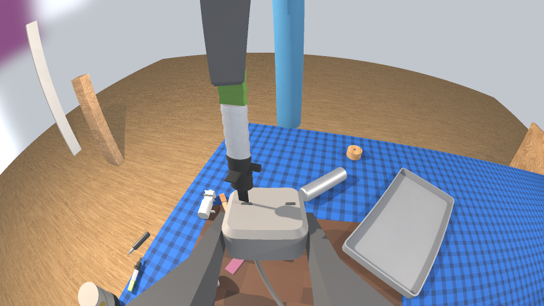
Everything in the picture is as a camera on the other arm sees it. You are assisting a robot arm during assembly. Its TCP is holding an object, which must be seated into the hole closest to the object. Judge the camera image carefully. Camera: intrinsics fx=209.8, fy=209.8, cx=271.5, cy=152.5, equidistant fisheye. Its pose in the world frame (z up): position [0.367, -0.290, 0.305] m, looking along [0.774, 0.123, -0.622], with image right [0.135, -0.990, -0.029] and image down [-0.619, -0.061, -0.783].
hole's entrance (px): [246, 203]
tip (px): [244, 200]
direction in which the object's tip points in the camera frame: [0.00, 0.81, 0.59]
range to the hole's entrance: 8.8 cm
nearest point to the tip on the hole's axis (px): [246, 201]
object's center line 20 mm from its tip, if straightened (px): [240, 158]
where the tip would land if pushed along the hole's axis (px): [244, 202]
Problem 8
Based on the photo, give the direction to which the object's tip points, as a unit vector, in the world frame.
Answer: [-0.04, 0.03, -1.00]
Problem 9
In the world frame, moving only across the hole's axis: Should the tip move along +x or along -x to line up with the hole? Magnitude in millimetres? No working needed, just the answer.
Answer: -x, 0.5 mm
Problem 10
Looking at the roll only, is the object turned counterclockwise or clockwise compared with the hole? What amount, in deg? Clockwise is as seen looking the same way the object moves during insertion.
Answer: Can't tell exactly from this view: probably between 30.0° clockwise and 4.0° counterclockwise. A closer look or another angle would help.
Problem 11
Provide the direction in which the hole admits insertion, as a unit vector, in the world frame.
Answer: [-0.21, 0.00, -0.98]
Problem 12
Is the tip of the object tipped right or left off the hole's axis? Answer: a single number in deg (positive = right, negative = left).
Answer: +1.3
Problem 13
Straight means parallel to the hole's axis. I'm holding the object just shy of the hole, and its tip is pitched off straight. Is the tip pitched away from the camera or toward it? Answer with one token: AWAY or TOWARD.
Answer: AWAY
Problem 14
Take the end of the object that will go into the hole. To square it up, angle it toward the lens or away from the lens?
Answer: Toward the lens
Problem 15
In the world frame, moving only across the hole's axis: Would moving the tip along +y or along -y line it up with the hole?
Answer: -y
